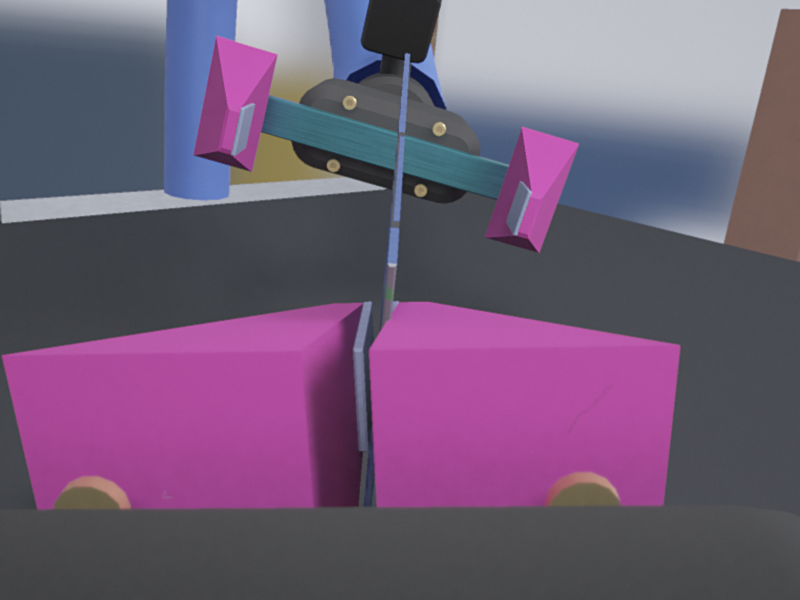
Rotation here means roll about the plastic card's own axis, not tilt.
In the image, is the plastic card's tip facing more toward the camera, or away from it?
away

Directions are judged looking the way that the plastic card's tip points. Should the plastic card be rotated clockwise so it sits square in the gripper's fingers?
no
